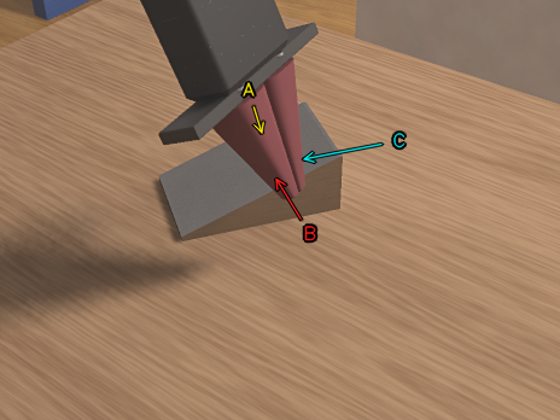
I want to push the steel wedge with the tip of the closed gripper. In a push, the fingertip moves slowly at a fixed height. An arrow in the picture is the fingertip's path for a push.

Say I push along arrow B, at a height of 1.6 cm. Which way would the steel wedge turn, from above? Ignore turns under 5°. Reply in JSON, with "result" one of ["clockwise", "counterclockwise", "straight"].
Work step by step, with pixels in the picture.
The push goes from (301, 219) to (276, 179).
In the picture, it goes mostly up.
The center of mass is at (268, 172). Projected to the push's height, it's at (268, 166).
The push's line passes through the center of mass.
Pushing up, through the center of mass, slides it with almost no turn.
Answer: {"result": "straight"}
